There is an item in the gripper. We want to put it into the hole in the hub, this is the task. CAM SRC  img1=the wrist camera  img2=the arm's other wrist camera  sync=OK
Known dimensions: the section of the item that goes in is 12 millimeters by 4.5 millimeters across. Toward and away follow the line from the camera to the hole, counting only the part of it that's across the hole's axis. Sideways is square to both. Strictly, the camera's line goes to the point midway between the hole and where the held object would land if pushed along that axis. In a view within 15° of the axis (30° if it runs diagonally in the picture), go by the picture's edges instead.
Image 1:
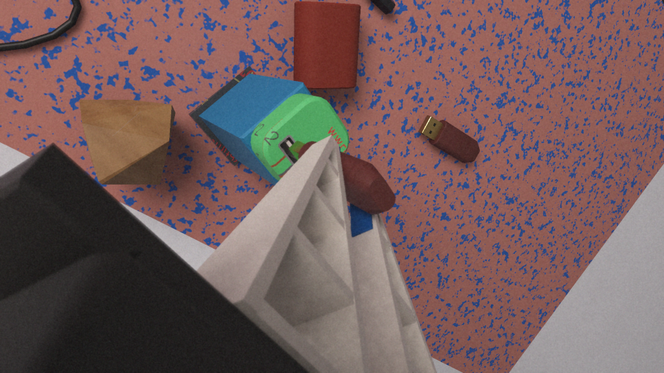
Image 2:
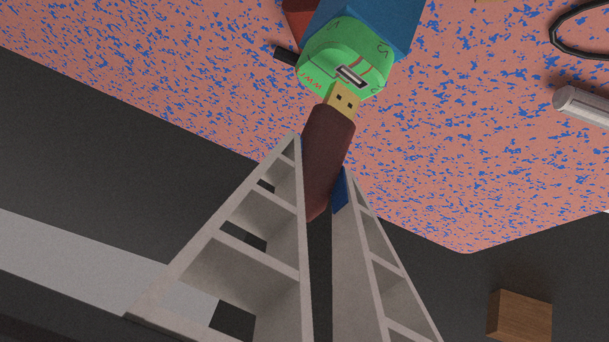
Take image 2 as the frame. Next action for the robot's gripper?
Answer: It's lined up and straight, so push it straight in.

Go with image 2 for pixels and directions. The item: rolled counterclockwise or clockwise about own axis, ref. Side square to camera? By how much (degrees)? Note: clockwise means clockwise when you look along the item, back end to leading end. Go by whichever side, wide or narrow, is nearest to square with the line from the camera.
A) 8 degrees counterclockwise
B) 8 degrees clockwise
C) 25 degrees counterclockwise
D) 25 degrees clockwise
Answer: D

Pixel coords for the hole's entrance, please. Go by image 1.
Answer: (293, 152)

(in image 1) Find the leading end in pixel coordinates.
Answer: (301, 156)

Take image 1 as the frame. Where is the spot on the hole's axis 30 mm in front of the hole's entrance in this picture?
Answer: (332, 171)

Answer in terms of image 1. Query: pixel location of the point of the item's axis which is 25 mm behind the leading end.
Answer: (335, 172)

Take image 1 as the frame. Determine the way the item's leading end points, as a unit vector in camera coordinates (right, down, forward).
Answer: [-0.49, -0.26, 0.83]

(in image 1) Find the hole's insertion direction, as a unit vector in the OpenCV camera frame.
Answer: [-0.49, -0.26, 0.83]

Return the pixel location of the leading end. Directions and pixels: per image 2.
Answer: (345, 91)

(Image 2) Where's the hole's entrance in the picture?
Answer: (351, 76)

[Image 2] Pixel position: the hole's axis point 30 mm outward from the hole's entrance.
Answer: (324, 143)

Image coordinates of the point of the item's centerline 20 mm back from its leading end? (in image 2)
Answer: (327, 135)

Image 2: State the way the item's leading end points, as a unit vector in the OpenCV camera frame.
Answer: [0.36, -0.85, 0.39]

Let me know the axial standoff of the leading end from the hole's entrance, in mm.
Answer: 6.8

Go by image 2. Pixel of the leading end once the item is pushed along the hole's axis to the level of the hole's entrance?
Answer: (351, 77)

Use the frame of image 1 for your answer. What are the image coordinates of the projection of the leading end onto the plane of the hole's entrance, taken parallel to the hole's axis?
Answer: (293, 152)
